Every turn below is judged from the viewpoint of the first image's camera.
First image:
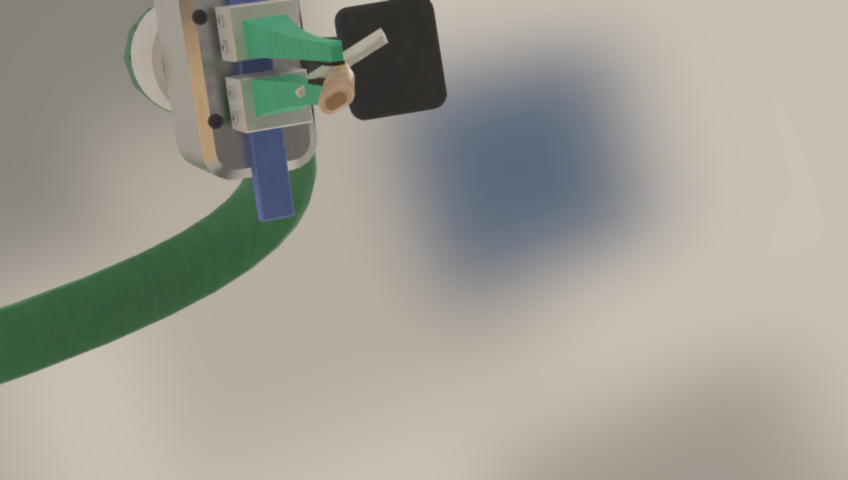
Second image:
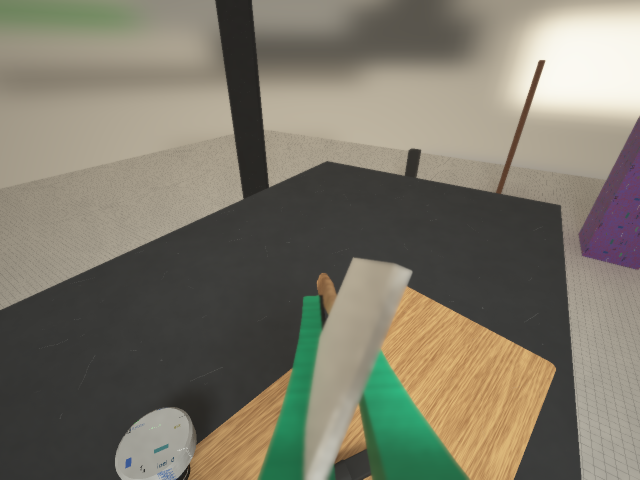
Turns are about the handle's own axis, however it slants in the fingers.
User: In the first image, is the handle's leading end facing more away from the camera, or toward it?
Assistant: Toward
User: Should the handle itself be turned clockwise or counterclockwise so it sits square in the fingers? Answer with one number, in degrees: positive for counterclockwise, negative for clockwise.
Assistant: -26
